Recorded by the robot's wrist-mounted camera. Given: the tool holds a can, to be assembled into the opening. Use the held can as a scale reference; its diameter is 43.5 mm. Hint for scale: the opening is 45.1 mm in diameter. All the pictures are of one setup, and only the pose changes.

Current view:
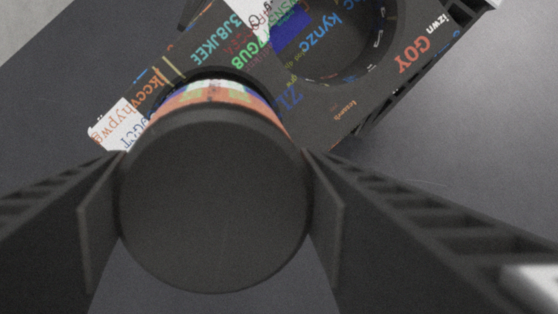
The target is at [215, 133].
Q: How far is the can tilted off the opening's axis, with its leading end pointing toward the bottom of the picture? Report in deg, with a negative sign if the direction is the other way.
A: 0
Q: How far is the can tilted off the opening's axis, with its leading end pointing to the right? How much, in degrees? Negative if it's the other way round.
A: 0
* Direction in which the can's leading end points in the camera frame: [-0.04, -0.26, 0.96]

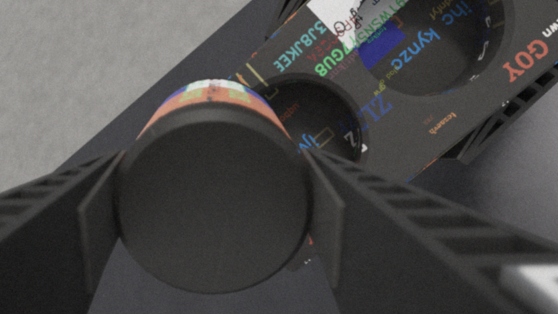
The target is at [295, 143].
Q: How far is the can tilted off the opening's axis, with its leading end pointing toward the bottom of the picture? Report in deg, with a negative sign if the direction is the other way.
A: -10
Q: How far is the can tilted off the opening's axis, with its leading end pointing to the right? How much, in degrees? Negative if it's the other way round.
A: -14
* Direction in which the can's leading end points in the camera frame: [-0.04, -0.26, 0.96]

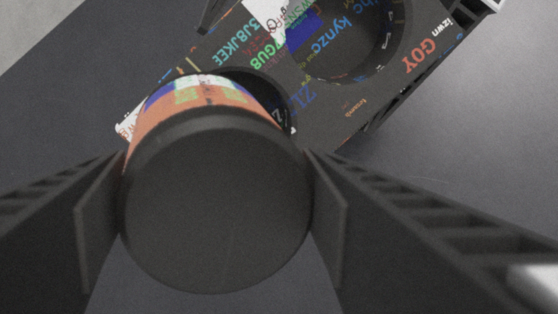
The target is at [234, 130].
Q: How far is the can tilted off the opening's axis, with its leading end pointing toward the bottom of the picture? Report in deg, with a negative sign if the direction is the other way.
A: -4
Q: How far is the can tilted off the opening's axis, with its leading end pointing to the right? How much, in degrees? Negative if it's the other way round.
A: -7
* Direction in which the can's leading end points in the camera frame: [-0.16, -0.32, 0.94]

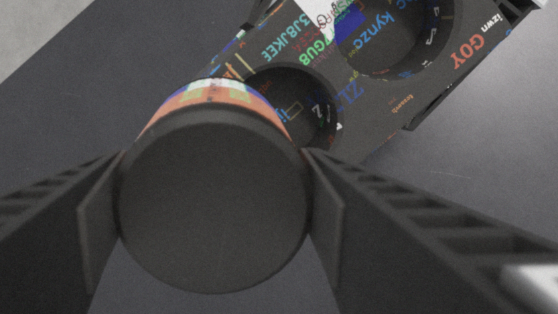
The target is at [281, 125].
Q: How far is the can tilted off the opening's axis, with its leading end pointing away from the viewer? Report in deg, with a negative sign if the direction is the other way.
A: 0
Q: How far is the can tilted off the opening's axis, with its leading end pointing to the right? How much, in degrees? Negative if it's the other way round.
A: 1
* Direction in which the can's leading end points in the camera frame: [-0.02, -0.27, 0.96]

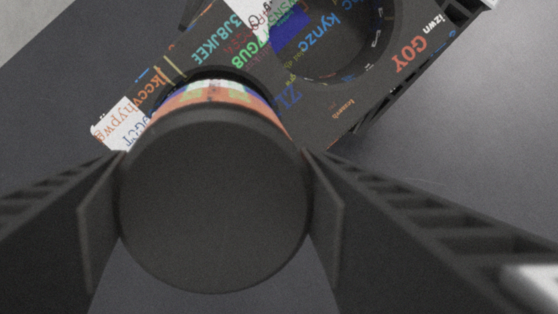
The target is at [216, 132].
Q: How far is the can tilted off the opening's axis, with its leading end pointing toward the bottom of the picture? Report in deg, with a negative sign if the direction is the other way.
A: 0
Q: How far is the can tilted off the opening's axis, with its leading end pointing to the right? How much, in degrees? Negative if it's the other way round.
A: 0
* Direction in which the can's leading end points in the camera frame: [-0.04, -0.26, 0.96]
